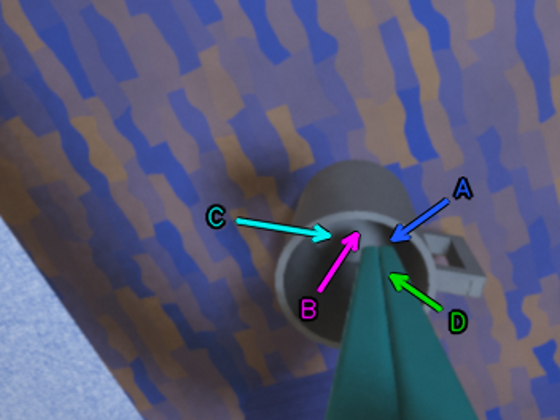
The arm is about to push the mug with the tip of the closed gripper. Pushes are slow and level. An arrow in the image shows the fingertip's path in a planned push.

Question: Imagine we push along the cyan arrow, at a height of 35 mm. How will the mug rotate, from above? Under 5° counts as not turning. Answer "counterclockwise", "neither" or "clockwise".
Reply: neither
